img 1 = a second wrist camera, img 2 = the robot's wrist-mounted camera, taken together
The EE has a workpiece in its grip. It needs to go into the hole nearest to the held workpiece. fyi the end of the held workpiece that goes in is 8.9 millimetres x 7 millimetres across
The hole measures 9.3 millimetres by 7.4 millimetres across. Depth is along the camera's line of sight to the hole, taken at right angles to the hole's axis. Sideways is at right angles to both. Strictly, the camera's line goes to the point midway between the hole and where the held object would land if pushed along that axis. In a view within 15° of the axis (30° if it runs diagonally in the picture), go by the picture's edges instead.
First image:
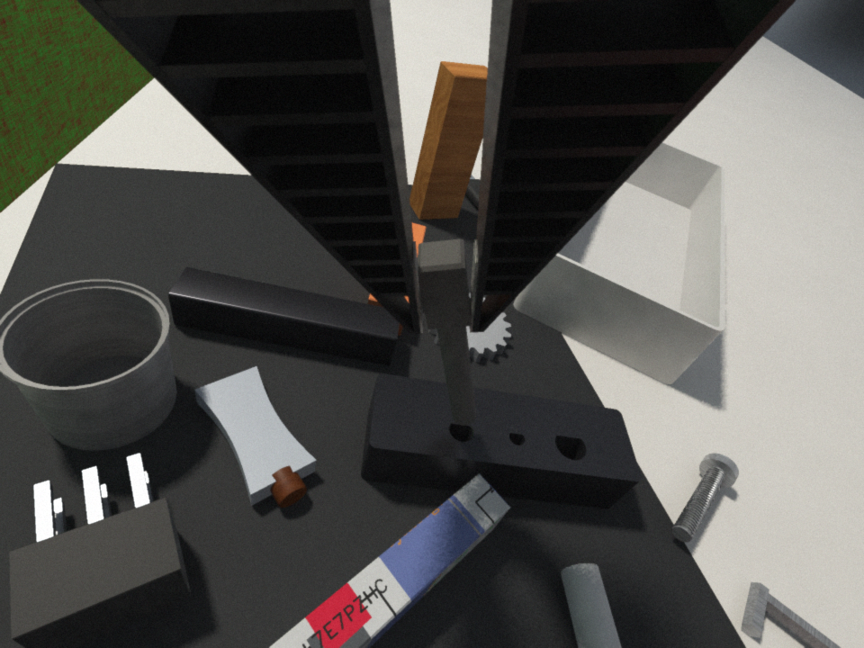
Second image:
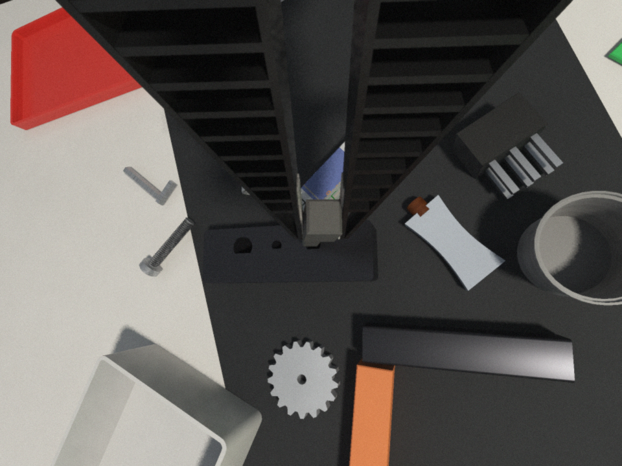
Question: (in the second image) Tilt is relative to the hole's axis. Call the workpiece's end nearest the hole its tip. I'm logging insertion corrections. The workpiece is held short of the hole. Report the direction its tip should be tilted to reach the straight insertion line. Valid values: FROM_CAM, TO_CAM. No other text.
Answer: TO_CAM
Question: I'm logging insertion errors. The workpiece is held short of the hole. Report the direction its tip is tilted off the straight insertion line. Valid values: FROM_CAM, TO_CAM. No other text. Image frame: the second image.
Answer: FROM_CAM
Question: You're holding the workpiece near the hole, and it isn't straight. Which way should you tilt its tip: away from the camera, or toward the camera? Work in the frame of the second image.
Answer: toward
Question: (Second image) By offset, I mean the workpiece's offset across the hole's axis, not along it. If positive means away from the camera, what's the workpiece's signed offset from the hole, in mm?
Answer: -1.5 mm
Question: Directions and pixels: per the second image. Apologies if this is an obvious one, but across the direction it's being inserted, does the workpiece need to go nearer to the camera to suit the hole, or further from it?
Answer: further
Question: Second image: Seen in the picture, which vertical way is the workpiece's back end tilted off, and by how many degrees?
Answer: Up, 8°
